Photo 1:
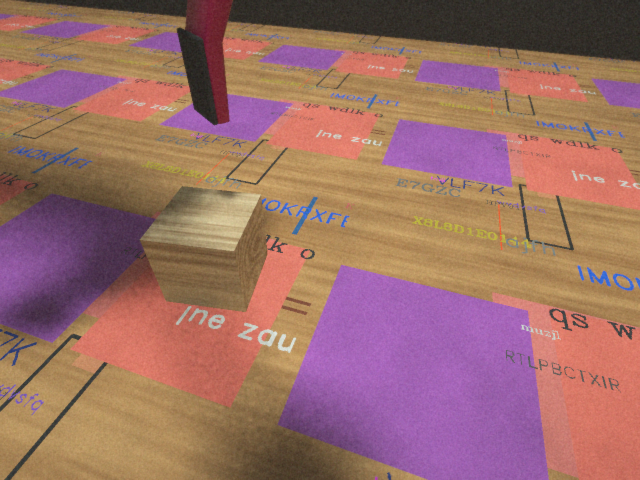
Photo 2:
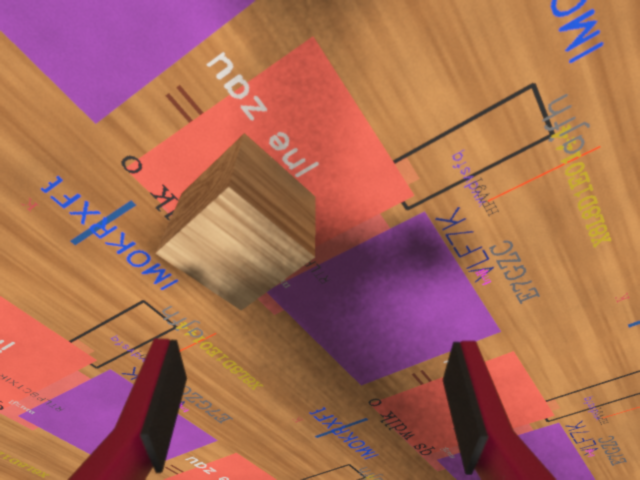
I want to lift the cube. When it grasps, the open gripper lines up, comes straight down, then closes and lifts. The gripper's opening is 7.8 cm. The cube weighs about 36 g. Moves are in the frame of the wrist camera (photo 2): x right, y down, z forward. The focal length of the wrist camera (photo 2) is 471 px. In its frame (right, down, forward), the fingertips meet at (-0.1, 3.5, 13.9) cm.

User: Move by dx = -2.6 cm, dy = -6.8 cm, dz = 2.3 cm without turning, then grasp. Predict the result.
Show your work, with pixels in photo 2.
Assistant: Open fingertips: (126, 144) and (353, 146)
Their height above the table: 1.8 cm
Way in: clear.
The fingers overlap it by 2.2 cm from their tips.
They meet a corner or a slope.
That's too steep for friction to hold.
Answer: It slips out as the fingers close.

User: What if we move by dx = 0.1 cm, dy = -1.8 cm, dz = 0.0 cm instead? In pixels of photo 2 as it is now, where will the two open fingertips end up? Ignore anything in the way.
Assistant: (186, 299) and (450, 301)

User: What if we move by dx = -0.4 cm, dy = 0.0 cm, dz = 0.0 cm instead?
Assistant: (169, 357) and (433, 359)
